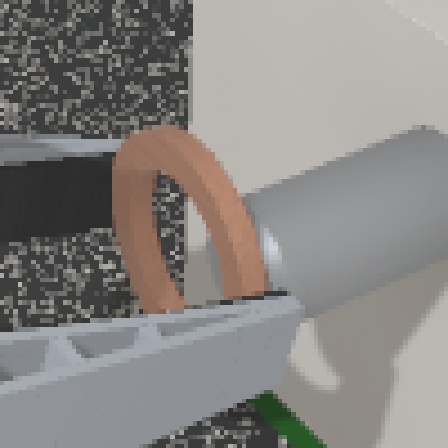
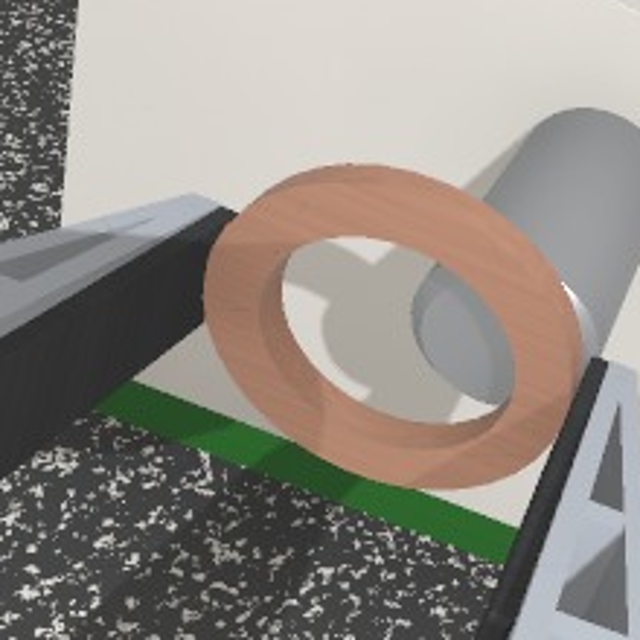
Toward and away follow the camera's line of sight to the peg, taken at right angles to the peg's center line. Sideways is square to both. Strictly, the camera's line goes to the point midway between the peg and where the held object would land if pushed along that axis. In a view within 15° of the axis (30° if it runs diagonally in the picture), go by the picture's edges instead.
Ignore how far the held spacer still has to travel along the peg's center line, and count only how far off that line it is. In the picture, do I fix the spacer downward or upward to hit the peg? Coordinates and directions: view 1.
Fix it downward in the picture.
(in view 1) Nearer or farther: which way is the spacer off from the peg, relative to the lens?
Farther
